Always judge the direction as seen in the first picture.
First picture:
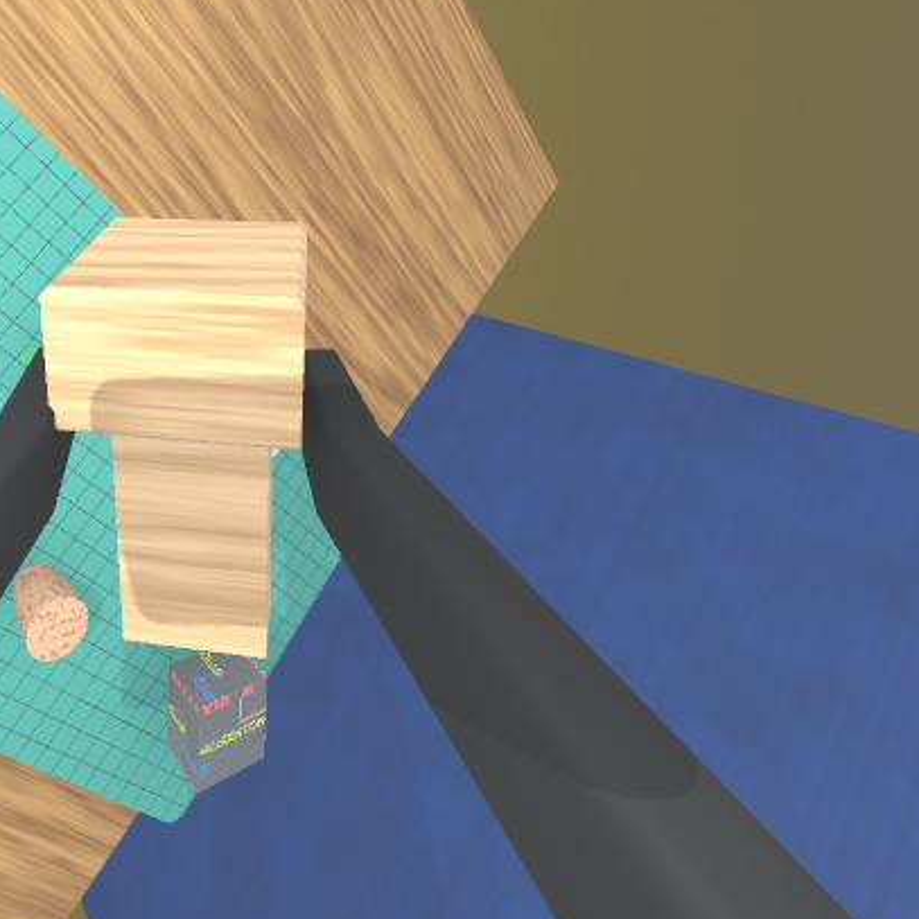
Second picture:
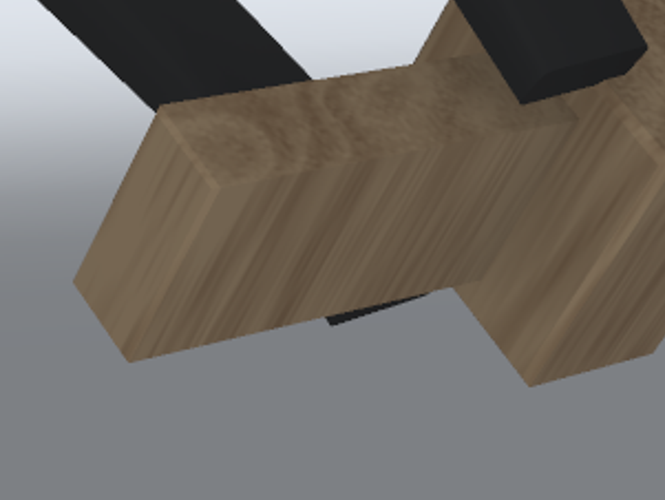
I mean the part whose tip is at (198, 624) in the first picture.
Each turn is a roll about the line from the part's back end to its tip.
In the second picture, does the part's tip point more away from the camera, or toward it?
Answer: toward

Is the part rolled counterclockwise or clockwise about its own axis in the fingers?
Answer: clockwise
